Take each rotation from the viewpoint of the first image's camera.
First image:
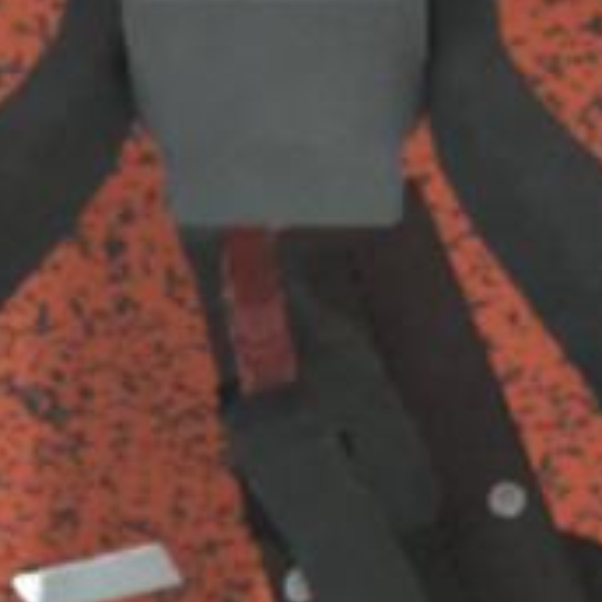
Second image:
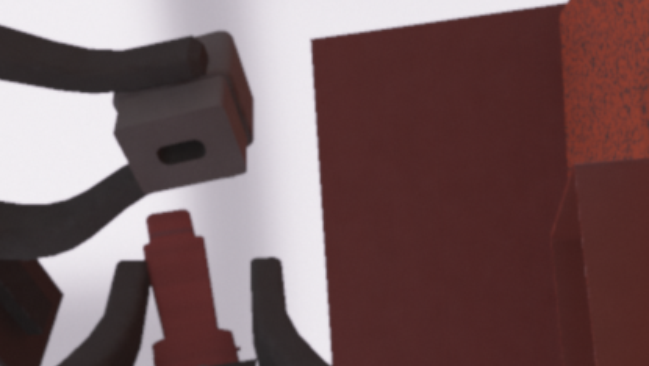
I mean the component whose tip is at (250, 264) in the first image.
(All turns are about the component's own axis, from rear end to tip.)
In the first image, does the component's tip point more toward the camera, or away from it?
toward
